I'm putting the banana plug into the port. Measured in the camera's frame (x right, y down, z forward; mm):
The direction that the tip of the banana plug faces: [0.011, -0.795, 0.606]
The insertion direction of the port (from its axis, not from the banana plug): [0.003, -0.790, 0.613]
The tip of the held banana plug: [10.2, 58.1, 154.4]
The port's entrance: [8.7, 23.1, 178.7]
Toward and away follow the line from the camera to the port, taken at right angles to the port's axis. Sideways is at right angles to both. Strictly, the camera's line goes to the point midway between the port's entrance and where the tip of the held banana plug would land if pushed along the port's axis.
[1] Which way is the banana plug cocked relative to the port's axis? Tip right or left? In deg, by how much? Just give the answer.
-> 0.5° right
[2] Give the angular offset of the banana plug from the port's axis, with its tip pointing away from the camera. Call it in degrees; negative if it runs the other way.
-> -0.4
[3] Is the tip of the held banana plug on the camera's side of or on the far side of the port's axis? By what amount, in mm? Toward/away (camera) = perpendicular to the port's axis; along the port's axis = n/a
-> 2 mm to the far side
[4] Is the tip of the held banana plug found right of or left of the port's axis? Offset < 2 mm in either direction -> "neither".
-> neither
